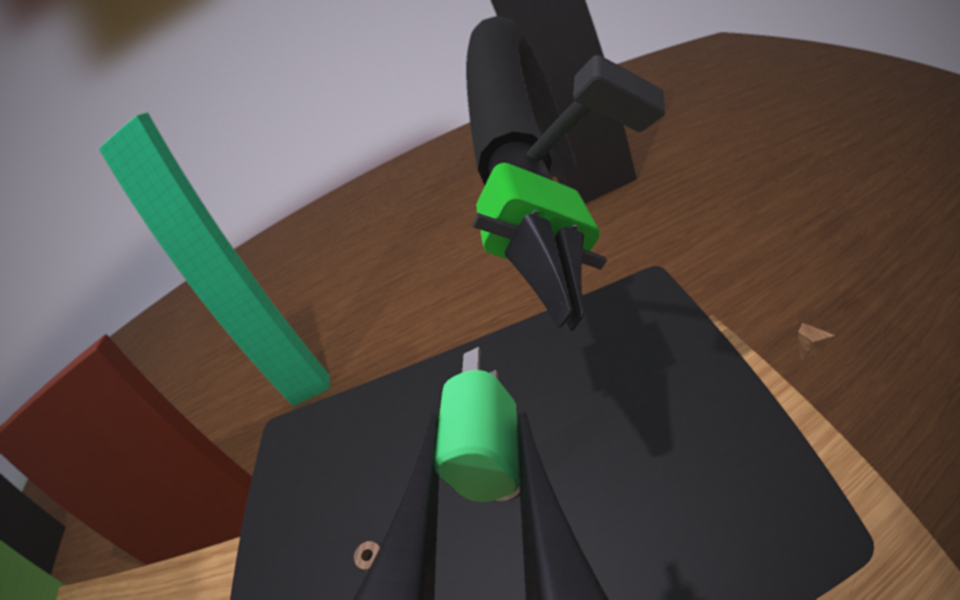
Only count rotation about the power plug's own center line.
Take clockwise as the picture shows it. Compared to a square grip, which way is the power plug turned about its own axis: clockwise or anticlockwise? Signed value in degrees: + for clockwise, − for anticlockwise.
-31

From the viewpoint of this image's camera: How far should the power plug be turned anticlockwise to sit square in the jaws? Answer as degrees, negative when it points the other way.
-31
